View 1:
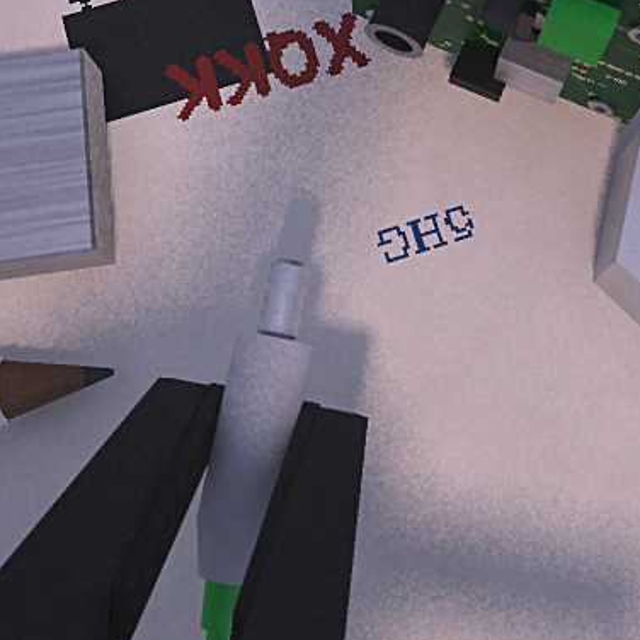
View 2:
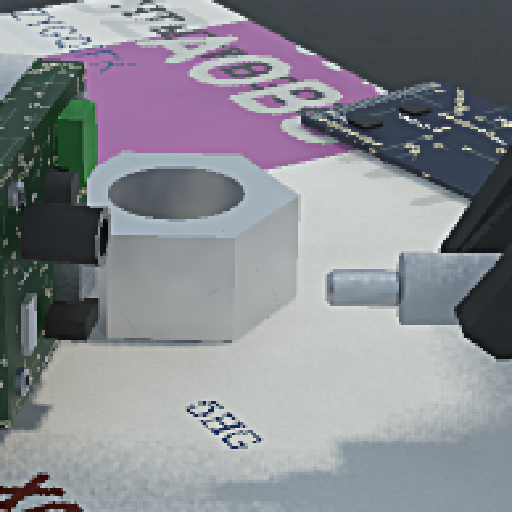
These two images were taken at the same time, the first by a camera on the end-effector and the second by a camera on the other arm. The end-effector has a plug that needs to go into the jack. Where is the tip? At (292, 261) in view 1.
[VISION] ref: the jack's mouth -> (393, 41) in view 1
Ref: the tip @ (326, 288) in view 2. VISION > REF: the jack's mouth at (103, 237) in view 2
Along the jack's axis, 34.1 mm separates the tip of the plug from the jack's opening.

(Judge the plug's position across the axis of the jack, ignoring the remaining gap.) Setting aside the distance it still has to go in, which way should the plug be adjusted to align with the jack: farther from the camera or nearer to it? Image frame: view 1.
Nearer
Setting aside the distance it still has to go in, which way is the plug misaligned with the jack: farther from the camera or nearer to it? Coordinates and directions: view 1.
Farther
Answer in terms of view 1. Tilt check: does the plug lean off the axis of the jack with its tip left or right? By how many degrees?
Left, 13.1°
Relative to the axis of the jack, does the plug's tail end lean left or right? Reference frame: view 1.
Right
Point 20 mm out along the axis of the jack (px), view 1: (335, 164)
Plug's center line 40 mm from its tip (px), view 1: (228, 562)
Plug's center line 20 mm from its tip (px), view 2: (461, 288)
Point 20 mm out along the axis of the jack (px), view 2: (234, 248)
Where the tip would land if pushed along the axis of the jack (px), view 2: (103, 267)
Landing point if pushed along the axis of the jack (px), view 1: (390, 52)
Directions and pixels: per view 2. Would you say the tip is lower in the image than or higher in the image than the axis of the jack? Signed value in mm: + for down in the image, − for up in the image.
5
